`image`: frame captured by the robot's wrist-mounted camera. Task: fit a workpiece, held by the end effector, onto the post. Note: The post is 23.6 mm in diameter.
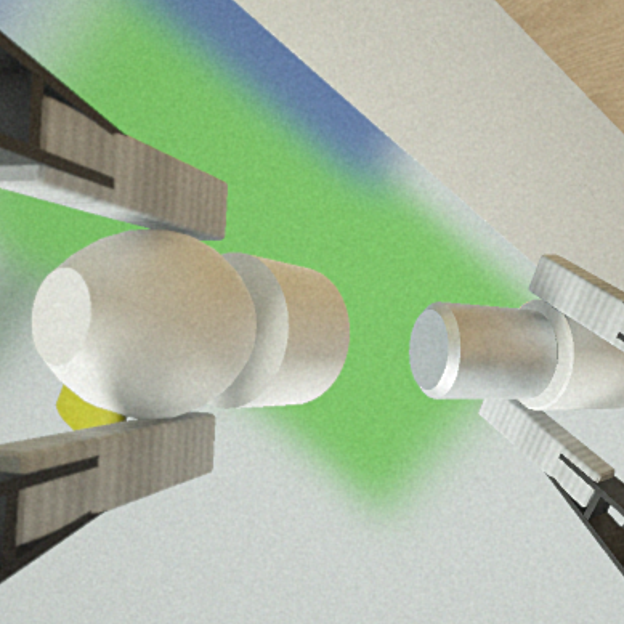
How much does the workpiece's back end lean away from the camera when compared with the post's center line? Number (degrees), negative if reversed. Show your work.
If it were straight, the workpiece would be seen about 74° from end-on
It's seen about 40° from end-on
Its back end leans 74 - 40 = 34° toward the camera, so its leading end points away from the camera
So: -34

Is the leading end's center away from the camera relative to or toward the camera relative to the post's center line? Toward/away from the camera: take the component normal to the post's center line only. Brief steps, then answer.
Leading end at (294, 335), post at (427, 349)
Gap along the axis ≈ 34.1 mm
Pushed straight on, it lands at (432, 341)
Its miss has a component of 4.6 px toward the camera
Scale that way ≈ 2.01 px/mm
Offset = 4.6 / 2.01 = 2.3 mm
So: toward
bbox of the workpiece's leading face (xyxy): [244, 267, 350, 403]
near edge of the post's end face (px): (448, 350)
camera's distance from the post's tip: 14.9 cm
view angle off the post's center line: 61°
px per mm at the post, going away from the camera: 2.0
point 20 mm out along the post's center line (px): (351, 346)
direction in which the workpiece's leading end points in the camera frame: [0.49, 0.07, 0.87]
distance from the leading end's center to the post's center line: 3.0 mm
